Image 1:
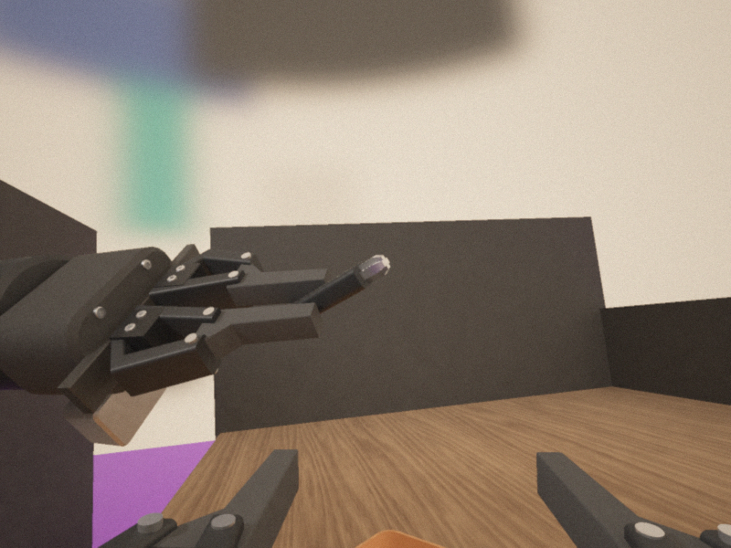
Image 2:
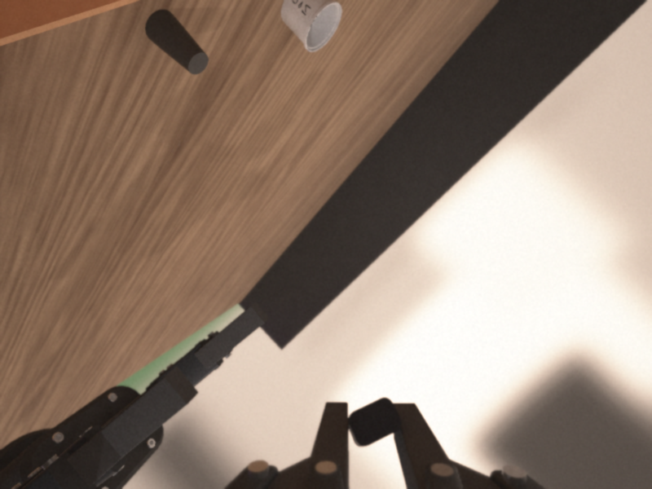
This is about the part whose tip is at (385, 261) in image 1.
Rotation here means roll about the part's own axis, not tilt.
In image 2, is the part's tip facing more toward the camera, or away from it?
away
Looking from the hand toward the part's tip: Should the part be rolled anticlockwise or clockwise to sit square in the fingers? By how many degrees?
clockwise, 24.0°
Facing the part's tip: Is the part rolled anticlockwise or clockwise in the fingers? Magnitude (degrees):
clockwise, 24.0°
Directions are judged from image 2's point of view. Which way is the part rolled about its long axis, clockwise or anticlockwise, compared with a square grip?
anticlockwise
